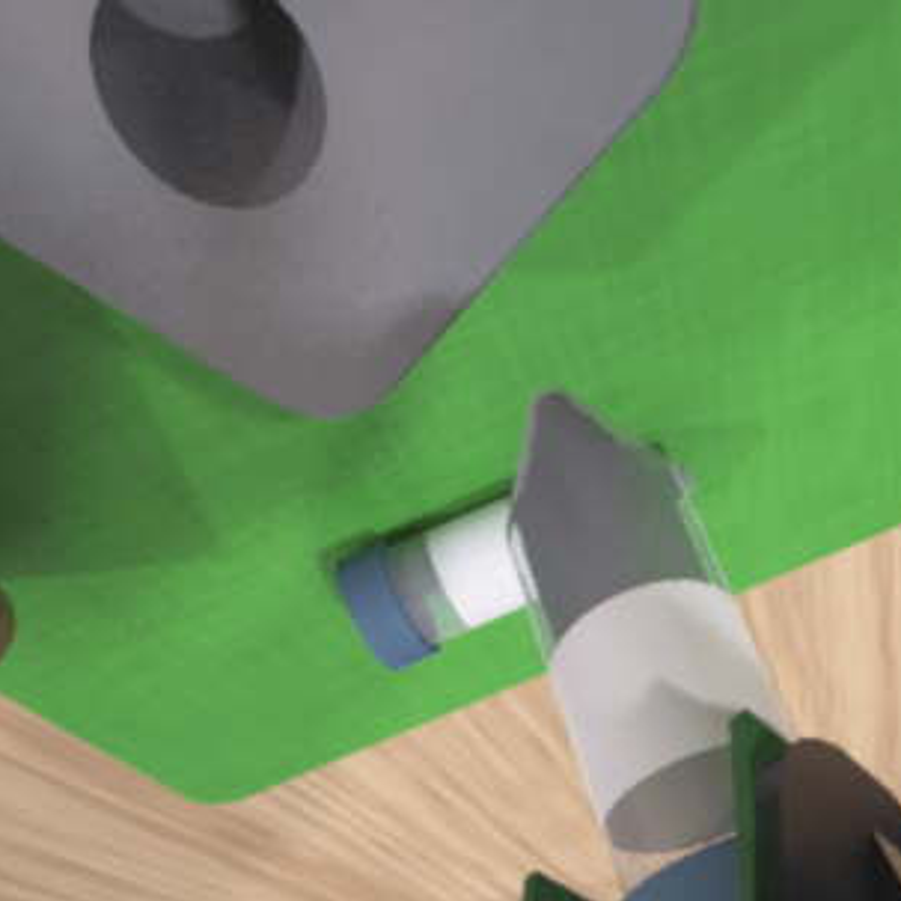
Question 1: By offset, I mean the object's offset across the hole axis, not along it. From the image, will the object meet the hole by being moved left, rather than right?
Yes
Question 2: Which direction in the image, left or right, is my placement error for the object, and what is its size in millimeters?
Right, 22.6 mm
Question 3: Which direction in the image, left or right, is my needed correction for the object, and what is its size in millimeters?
Left, 22.6 mm
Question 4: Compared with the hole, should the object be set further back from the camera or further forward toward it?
Further forward
